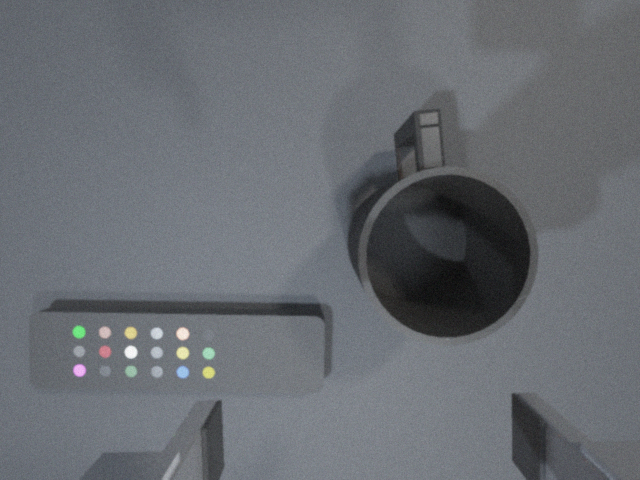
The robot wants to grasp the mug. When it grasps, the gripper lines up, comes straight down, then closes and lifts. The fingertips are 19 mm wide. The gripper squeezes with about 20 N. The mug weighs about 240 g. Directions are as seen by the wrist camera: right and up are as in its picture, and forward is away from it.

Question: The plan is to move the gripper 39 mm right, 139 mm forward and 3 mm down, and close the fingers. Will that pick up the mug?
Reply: No

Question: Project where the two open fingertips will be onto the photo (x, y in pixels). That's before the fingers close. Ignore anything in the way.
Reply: [342, 340] and [484, 337]

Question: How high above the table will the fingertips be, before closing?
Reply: 45 mm
